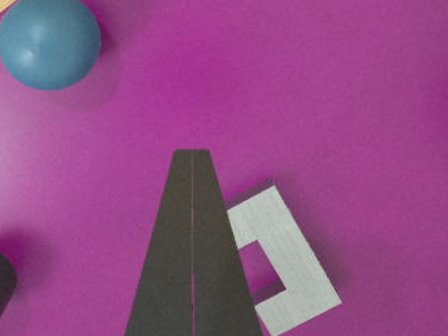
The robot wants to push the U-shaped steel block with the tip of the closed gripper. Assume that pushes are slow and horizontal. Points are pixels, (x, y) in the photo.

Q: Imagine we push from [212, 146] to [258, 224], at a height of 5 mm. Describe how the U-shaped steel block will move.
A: It slides along with almost no turn.
